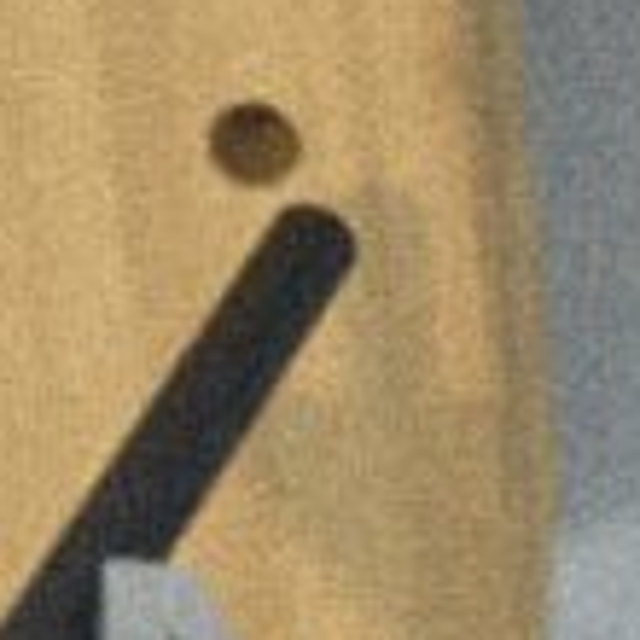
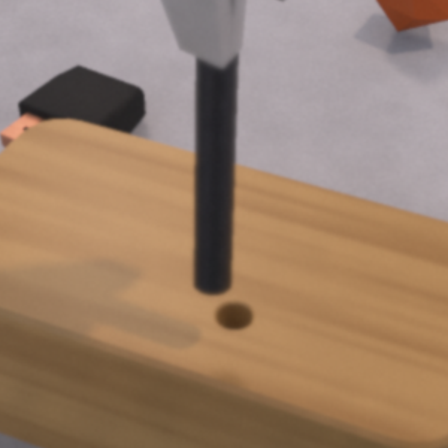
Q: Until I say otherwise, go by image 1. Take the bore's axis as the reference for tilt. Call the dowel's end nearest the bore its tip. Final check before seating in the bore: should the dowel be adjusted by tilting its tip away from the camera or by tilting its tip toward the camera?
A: It should be adjusted by tilting its tip 10° away from the camera.
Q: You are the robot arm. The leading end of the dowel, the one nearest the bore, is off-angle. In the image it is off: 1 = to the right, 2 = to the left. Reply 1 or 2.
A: 1
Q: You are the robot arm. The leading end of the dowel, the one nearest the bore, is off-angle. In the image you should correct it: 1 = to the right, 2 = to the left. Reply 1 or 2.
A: 2
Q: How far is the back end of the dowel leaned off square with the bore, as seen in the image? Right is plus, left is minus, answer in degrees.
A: -13°
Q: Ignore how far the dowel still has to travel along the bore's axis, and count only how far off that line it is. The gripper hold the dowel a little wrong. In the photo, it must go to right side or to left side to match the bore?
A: Left side
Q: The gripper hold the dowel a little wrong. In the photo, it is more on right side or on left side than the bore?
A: Right side
